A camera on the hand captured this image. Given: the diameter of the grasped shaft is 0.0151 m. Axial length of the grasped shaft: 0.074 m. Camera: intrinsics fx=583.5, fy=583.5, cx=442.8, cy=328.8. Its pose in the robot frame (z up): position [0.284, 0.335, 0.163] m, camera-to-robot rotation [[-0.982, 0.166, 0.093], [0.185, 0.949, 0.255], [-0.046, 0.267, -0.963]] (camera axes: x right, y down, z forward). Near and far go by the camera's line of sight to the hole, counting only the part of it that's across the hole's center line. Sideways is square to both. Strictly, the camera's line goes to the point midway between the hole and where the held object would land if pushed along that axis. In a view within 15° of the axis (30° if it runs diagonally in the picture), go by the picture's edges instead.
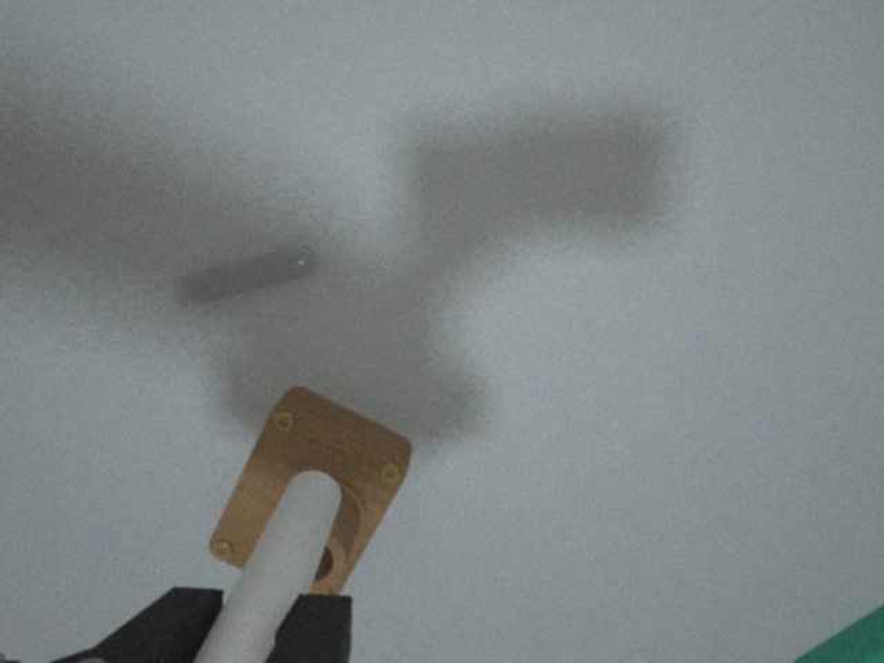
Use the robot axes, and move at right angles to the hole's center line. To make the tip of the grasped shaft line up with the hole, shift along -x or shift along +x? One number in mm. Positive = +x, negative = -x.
9.5

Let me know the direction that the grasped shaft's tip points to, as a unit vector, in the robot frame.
[0.03, 0.01, -1.00]

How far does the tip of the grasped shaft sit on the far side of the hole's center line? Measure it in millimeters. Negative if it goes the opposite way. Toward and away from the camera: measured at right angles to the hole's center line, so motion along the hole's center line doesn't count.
-24.4

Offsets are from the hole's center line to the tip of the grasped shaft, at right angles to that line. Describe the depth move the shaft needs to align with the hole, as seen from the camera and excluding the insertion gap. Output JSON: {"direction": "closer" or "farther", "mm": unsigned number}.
{"direction": "farther", "mm": 24.4}

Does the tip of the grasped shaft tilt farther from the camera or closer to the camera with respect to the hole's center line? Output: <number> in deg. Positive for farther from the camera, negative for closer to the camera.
2

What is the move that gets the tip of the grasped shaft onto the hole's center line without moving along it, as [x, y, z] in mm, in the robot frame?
[9.5, 23.2, 0.0]

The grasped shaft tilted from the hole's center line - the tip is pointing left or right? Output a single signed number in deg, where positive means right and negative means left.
-1

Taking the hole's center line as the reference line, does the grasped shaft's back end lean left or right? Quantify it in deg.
1° right

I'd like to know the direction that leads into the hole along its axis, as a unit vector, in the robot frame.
[0.00, 0.00, -1.00]
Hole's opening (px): (306,559)
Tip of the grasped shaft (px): (313,495)
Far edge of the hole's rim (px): (296,580)
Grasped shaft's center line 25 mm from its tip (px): (289,551)
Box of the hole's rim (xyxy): [279, 535, 333, 582]
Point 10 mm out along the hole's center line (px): (296,582)
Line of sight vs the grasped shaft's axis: 33°
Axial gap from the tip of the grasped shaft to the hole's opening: 4.9 mm
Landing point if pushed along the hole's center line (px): (318,486)
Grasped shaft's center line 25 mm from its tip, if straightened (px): (286,552)
